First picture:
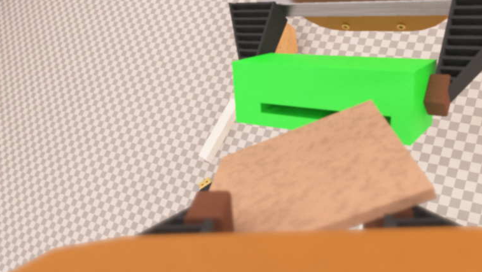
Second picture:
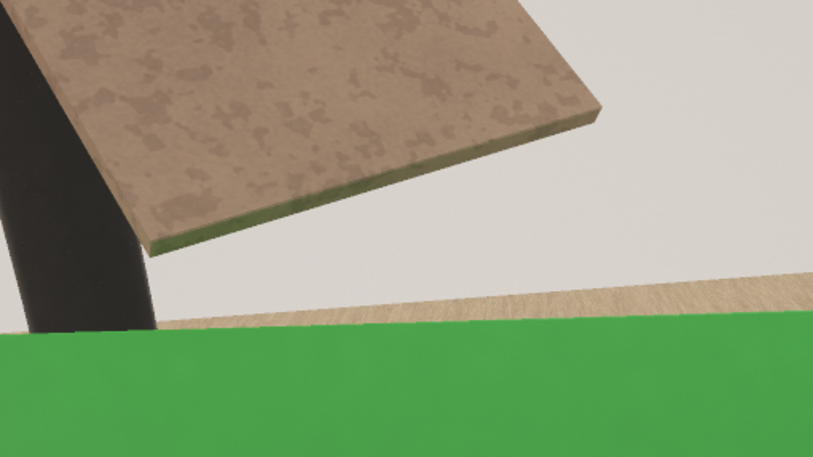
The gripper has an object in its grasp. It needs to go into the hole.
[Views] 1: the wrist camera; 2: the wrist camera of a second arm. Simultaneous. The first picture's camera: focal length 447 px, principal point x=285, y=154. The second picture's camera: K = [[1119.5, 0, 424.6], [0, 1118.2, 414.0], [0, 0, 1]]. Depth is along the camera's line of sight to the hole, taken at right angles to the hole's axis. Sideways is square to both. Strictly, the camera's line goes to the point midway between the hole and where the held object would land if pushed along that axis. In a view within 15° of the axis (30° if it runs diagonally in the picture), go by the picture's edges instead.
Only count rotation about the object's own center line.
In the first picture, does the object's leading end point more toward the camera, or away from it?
away

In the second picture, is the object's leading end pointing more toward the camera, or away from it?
toward

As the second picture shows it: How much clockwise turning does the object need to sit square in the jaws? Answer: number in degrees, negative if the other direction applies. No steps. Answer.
-20

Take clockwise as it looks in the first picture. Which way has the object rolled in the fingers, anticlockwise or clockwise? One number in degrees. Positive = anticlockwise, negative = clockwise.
20

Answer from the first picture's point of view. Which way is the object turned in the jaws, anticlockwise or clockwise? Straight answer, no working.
anticlockwise
